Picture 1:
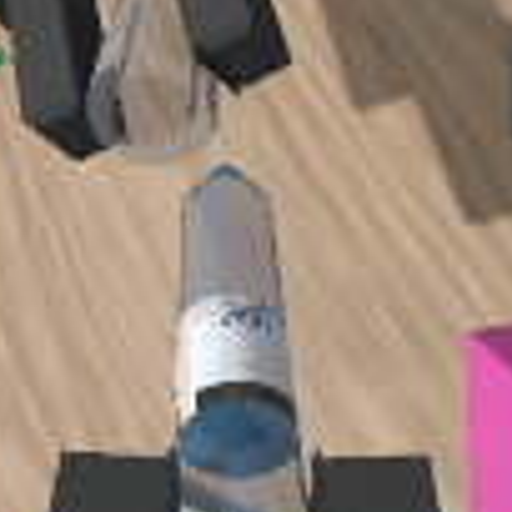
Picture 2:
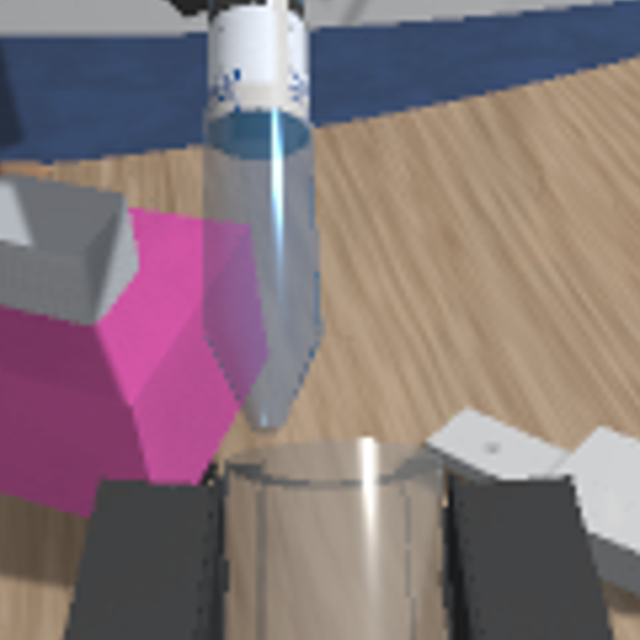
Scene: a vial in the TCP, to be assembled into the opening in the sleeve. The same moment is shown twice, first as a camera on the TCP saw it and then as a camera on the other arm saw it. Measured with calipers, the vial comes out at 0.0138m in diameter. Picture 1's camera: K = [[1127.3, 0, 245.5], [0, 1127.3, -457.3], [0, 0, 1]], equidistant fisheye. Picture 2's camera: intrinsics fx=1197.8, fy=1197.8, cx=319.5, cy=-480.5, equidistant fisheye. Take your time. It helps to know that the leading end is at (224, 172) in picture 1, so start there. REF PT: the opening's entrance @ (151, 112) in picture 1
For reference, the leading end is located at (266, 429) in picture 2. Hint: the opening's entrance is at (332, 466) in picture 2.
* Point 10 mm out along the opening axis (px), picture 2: (330, 381)
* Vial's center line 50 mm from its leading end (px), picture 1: (234, 370)
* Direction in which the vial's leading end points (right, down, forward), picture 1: [-0.04, 0.00, 1.00]
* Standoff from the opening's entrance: 7.8 mm
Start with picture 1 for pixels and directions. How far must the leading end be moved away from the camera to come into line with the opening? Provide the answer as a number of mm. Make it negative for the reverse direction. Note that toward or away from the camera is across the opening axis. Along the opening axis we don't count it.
-5.8
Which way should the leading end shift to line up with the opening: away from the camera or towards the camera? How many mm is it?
Towards, 5.8 mm
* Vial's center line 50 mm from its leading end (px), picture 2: (257, 87)
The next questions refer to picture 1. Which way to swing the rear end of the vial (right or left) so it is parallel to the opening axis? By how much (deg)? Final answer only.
Left, 2°
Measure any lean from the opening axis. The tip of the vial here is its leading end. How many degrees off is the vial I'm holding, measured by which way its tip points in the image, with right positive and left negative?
-2°
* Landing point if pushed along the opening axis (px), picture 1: (225, 148)
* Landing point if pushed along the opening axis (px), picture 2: (266, 491)
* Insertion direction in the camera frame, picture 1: [0.00, 0.00, 1.00]
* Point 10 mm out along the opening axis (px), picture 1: (147, 141)
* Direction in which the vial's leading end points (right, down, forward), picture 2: [0.05, 0.49, -0.87]
